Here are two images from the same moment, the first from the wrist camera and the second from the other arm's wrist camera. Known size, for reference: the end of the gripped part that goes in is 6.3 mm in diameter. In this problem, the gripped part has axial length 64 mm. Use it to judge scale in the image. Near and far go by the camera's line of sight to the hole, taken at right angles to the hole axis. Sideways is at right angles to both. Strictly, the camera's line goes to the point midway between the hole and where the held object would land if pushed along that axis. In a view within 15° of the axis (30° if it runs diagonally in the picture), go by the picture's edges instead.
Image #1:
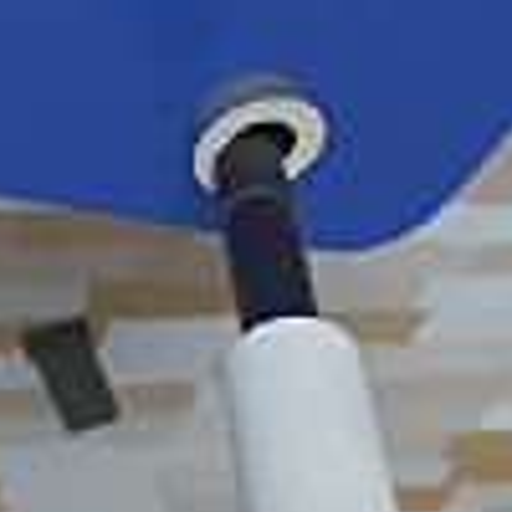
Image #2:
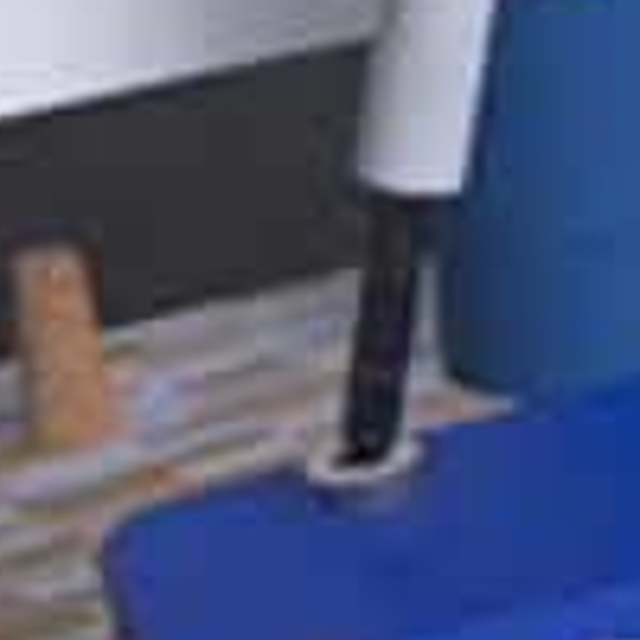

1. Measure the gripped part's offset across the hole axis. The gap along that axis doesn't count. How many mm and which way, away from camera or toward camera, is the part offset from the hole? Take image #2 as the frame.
1.2 mm away from the camera.
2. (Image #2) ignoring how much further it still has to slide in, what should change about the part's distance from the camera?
make it closer
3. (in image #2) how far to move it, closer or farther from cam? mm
closer, 1.2 mm
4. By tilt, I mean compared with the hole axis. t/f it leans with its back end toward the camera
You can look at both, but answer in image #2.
true
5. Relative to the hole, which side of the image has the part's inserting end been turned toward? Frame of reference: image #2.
Left
